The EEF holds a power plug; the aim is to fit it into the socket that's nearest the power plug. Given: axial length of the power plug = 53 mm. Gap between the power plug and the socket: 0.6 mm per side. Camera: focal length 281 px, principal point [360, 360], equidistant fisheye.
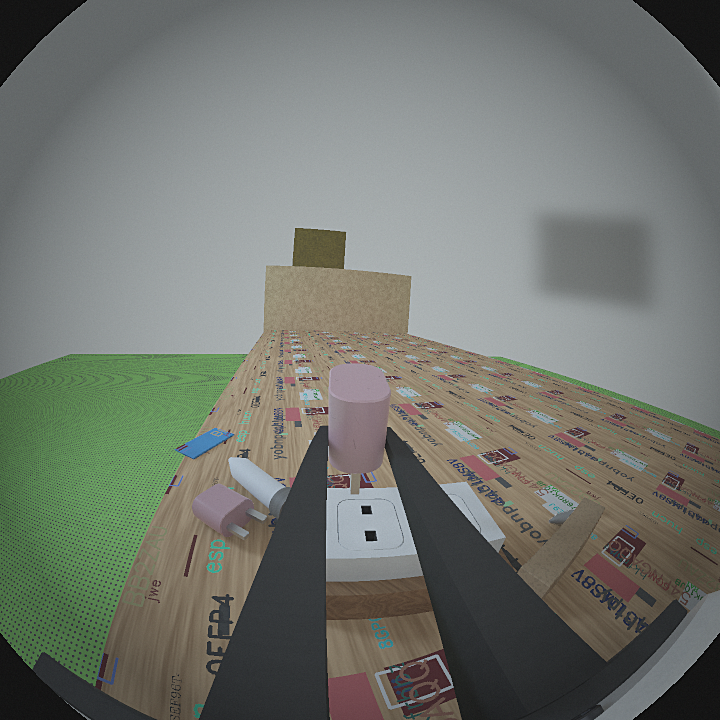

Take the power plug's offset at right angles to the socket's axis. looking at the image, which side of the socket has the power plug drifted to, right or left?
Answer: left

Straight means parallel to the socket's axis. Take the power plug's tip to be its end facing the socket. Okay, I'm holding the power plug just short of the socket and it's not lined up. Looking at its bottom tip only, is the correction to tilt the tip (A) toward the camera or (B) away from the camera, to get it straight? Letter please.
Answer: A
